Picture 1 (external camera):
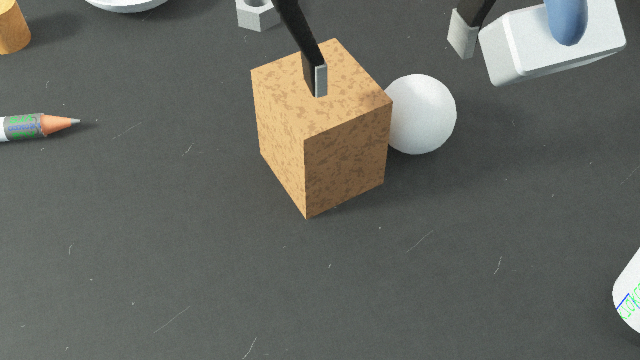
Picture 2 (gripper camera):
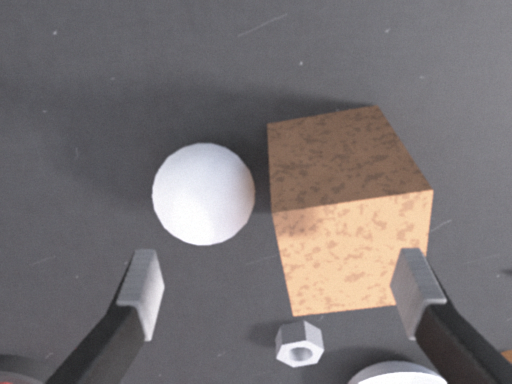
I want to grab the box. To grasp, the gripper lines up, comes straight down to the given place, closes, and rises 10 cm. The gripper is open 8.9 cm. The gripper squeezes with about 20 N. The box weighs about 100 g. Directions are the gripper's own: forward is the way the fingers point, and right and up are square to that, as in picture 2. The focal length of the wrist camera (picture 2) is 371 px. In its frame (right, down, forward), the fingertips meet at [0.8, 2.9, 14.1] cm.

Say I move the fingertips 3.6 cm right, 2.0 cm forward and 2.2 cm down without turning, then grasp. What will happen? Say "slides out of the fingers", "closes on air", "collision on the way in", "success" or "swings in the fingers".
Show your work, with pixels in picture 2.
Open fingertips: [255, 268] and [450, 267]
Their height above the table: 8.9 cm
Way in: clear.
Between the pads: nothing. They close 0.4 cm short of it.
Answer: closes on air

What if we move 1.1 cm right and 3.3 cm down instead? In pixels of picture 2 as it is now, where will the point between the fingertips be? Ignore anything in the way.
[301, 320]

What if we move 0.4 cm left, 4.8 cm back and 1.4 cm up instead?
[269, 374]

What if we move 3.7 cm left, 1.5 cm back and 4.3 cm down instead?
[187, 366]

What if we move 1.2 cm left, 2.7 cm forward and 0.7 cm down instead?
[247, 233]

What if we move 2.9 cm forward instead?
[274, 218]

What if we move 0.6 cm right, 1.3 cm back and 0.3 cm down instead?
[293, 300]

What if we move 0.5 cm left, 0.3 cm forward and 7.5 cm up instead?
[264, 68]

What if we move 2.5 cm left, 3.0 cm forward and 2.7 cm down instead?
[222, 259]
